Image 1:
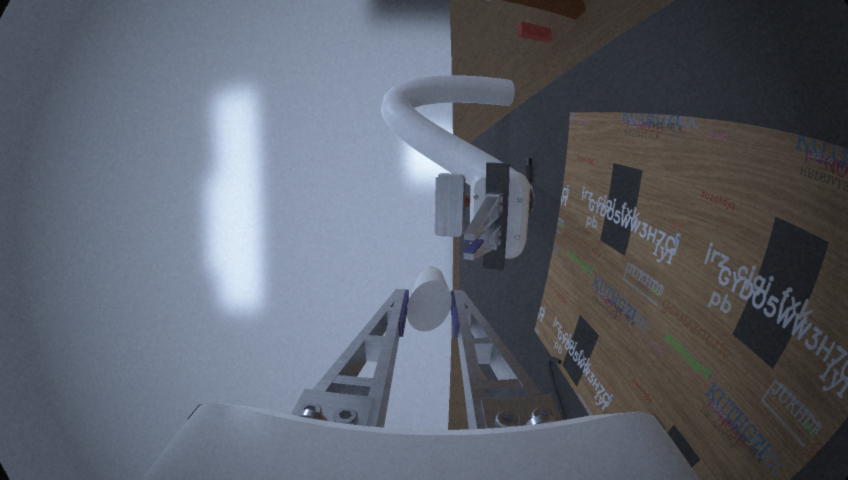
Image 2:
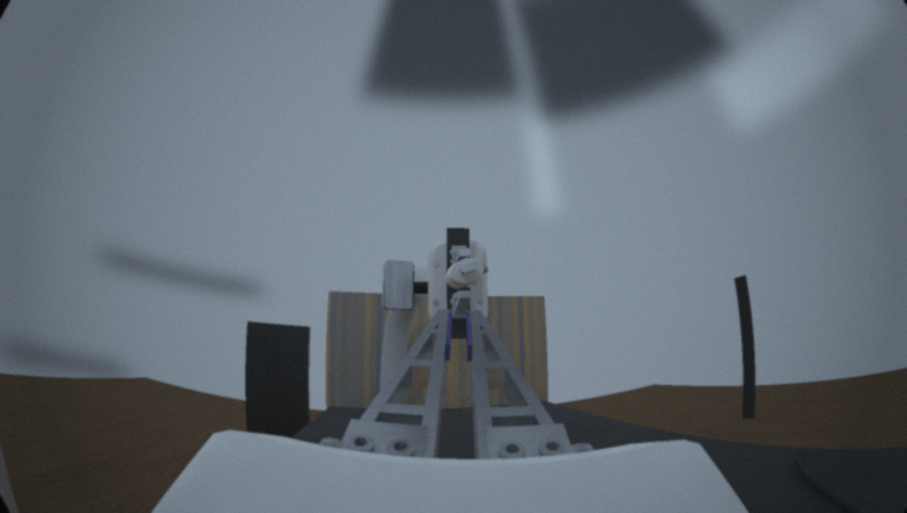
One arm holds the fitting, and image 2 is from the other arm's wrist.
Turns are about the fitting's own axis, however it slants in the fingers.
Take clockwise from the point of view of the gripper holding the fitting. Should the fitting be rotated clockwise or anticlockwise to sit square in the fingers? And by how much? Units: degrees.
19° anticlockwise

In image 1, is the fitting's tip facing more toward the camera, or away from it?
away

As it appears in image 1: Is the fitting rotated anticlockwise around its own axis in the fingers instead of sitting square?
no

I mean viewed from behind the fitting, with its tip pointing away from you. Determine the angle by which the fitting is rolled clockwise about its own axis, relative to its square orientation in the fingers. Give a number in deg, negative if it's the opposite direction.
19
